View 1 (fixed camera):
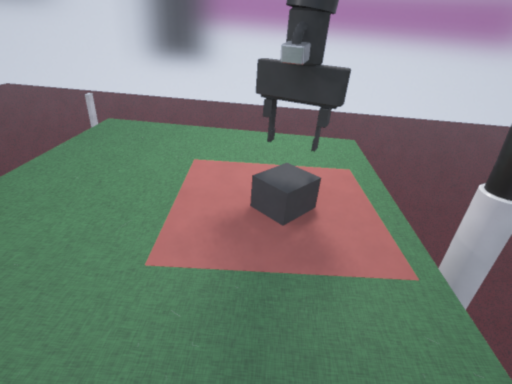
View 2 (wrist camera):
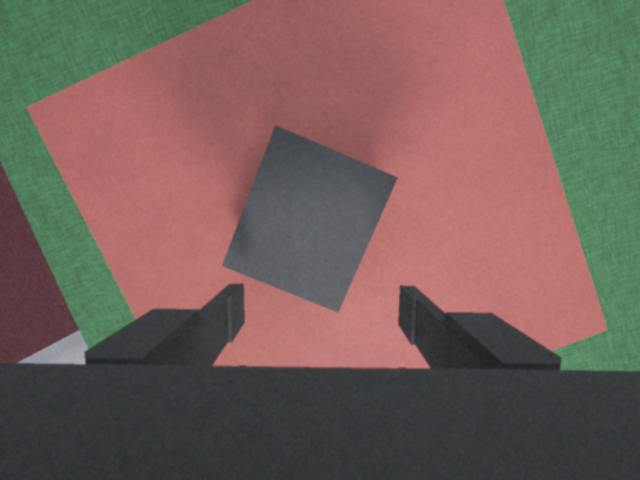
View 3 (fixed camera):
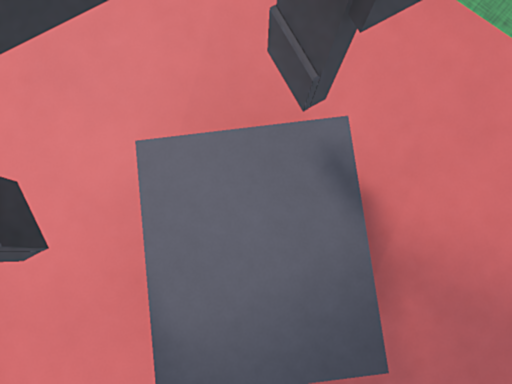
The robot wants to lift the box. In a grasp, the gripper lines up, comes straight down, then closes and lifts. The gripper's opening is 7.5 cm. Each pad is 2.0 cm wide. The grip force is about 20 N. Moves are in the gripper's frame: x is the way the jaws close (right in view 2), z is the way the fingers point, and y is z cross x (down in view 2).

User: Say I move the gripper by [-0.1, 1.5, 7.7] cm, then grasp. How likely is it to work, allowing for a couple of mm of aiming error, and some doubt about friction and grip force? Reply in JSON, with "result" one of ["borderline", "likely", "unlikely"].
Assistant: {"result": "unlikely"}

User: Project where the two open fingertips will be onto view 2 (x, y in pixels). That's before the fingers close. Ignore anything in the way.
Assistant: [270, 287] and [369, 289]
